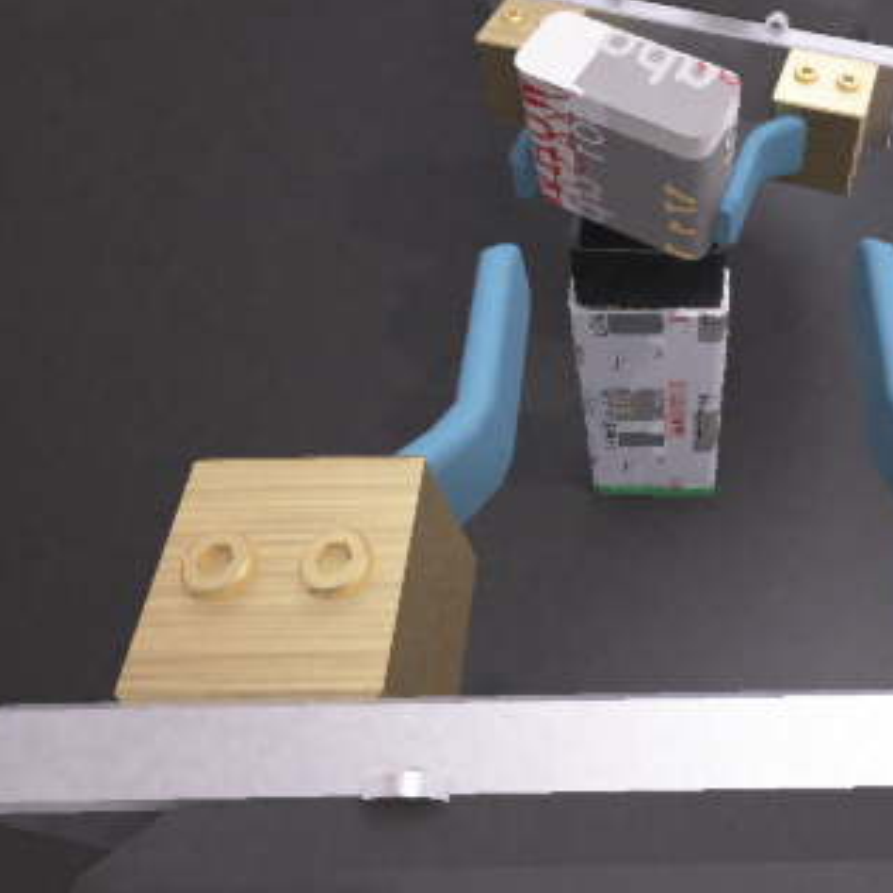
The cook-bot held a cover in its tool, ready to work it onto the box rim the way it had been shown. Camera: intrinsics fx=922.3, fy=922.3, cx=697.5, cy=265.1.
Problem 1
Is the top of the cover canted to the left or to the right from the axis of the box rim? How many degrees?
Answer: 1 degree left
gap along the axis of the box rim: 12 mm
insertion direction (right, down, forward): [-0.02, 0.62, 0.78]
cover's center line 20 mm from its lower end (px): x=630, y=131
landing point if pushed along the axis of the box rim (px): x=636, y=240
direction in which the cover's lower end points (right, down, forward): [-0.02, 0.54, 0.84]
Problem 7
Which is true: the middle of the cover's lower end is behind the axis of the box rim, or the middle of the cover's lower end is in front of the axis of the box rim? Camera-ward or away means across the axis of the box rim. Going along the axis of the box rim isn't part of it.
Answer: in front
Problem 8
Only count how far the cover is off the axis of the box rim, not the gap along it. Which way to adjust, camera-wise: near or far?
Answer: Far.
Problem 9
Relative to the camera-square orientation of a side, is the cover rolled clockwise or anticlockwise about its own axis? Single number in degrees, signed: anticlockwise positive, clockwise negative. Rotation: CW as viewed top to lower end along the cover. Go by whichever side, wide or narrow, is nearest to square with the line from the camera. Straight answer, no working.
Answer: -31
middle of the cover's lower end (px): x=634, y=201
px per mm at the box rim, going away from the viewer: 3.7
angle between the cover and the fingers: 99 degrees
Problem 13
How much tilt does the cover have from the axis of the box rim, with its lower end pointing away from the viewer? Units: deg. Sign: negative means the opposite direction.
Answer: 6
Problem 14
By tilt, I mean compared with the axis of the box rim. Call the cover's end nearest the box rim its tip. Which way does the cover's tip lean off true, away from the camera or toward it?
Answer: Away
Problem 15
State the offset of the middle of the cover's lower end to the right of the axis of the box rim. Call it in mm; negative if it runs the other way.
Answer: -2
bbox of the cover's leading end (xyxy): [534, 140, 735, 266]
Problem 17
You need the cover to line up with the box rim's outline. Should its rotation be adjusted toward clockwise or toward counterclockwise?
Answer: It should be adjusted toward counterclockwise.
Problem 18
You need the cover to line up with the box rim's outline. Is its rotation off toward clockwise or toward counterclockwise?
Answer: It's off toward clockwise.
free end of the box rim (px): x=648, y=230
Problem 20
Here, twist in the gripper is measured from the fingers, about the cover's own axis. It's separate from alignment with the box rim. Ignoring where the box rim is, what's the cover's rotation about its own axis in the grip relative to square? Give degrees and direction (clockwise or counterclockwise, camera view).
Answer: 10° clockwise
